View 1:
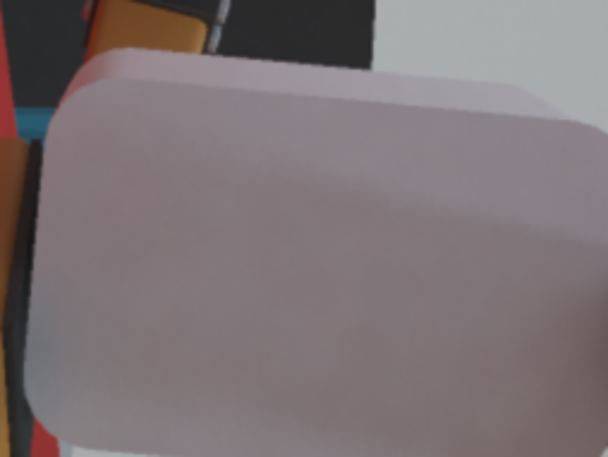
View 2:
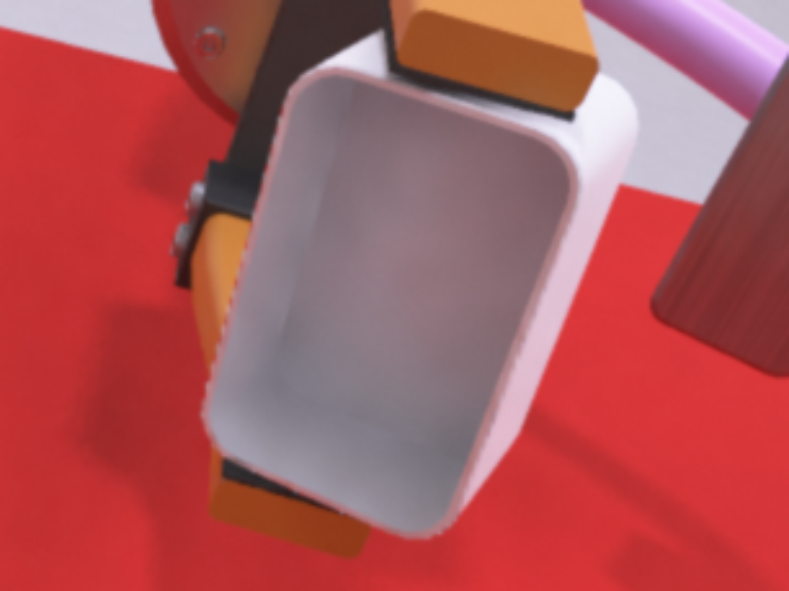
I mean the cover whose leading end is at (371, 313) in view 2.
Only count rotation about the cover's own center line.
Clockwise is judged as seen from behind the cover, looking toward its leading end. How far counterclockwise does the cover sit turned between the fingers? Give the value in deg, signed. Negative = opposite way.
-5
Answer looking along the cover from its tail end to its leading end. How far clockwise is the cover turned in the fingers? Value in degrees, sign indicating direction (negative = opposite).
+5
